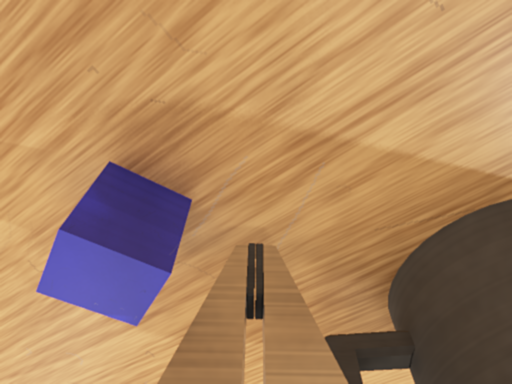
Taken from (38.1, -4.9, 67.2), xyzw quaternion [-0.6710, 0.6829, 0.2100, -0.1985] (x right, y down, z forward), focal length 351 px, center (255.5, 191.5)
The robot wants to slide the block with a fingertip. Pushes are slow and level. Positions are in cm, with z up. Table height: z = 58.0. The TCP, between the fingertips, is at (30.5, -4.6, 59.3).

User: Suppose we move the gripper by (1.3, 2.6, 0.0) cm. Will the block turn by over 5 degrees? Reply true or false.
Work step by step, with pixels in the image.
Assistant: The push goes from (255, 254) to (164, 223).
In the image, it goes mostly left.
The center of mass is at (122, 240). Projected to the push's height, it's at (125, 234).
The push's line passes above the center of mass.
Pushing left, above the center of mass, turns it counterclockwise.
Answer: true

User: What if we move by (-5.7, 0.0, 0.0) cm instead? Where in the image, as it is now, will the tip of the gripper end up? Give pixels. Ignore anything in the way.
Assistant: (258, 360)
